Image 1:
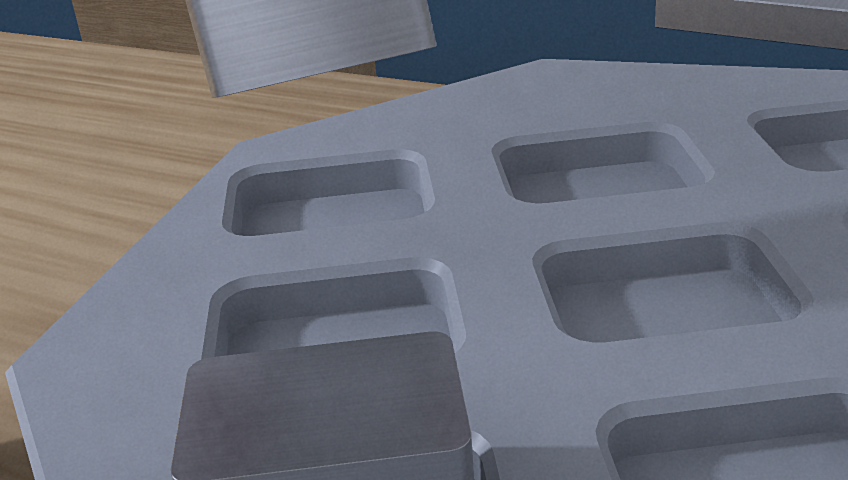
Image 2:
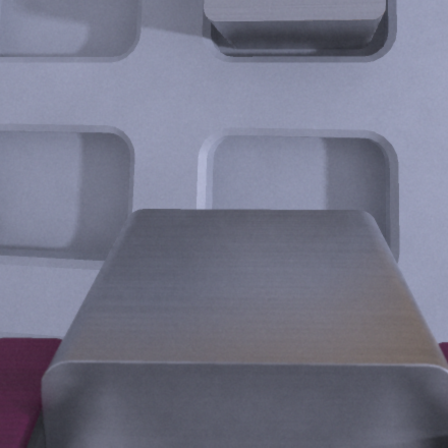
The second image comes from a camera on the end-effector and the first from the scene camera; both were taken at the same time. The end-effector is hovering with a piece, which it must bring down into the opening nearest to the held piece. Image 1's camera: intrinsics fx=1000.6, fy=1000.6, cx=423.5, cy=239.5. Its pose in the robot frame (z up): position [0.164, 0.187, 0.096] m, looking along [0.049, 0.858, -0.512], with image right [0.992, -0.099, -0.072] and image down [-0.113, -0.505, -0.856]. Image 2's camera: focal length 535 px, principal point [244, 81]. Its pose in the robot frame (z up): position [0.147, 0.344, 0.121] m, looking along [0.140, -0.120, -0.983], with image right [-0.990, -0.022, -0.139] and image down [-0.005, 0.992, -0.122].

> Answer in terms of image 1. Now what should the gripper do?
Tilt the piece's back end 6° to the right and 18° toward the viewer, pivoting on its leading end. Shift the piece 5.5 mm to the left and 8.5 mm toward the viewer. Then push it straight in.
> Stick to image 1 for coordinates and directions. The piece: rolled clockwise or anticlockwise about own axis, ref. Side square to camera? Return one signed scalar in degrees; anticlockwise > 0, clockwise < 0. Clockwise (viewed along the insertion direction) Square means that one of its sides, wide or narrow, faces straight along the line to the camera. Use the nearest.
-3
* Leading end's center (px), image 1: [326, 68]
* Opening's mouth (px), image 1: [332, 316]
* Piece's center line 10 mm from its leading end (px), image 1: [314, 15]
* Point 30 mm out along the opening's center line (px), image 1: [314, 188]
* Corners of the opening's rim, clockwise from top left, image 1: [221, 283], [439, 258], [460, 353], [207, 383]
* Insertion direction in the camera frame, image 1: [0.07, 0.86, 0.51]
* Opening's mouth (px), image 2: [295, 203]
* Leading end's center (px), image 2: [250, 286]
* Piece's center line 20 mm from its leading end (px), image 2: [249, 371]
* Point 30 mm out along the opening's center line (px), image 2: [288, 218]
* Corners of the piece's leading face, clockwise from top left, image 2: [124, 208], [377, 209], [370, 360], [131, 358]
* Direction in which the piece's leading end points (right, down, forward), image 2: [0.02, -0.18, 0.98]
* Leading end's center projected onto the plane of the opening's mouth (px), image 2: [275, 237]
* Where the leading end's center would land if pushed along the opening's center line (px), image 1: [355, 290]
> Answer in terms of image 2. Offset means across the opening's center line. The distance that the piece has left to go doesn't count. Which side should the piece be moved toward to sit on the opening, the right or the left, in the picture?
right
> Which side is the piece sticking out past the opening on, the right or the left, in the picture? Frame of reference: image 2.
left
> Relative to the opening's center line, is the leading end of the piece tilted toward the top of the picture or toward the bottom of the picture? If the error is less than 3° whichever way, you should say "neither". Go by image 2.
Up
